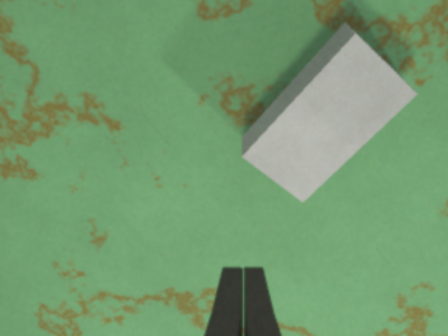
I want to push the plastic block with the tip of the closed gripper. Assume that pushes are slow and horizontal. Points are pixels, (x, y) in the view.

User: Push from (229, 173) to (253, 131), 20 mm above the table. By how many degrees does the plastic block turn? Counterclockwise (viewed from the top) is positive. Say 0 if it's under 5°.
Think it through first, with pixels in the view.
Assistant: In the view, it goes mostly up.
The center of mass is at (322, 117).
The push's line passes left of the center of mass.
Pushing up, left of the center of mass, turns it clockwise.
Answer: -15
